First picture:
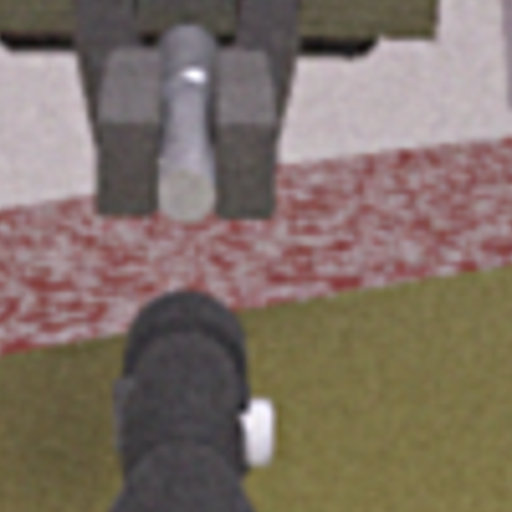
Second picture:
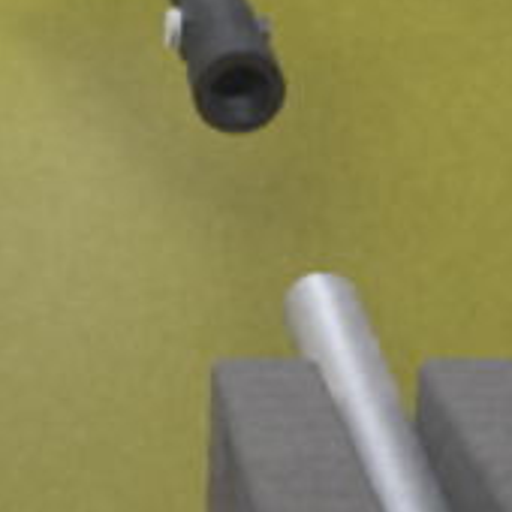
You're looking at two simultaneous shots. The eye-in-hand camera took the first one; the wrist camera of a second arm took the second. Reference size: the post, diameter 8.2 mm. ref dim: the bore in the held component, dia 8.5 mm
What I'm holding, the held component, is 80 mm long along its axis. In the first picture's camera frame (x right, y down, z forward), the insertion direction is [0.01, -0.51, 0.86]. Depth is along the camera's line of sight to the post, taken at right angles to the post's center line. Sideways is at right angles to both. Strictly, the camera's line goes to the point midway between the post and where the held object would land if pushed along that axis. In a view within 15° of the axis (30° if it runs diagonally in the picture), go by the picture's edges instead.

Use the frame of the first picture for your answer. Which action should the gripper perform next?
It's lined up and straight, so slide it straight on.
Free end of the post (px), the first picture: x=186, y=196
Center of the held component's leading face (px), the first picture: x=185, y=346
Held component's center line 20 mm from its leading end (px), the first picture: x=184, y=416
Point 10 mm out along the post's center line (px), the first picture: x=186, y=215
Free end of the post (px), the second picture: x=320, y=307
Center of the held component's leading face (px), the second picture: x=239, y=93
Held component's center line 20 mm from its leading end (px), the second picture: x=222, y=40
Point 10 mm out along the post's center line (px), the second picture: x=303, y=263
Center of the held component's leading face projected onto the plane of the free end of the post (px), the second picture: x=320, y=307
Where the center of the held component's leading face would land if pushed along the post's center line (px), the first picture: x=186, y=196
